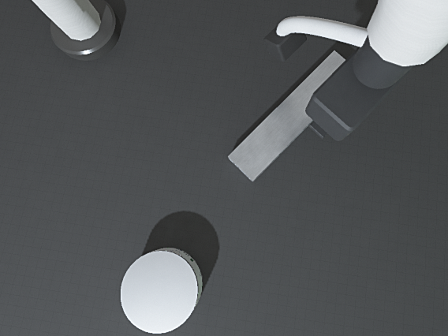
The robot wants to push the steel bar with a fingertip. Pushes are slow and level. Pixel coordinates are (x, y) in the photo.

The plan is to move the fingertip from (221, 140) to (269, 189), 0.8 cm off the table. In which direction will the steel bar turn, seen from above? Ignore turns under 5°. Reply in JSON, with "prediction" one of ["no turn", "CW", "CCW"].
{"prediction": "CCW"}
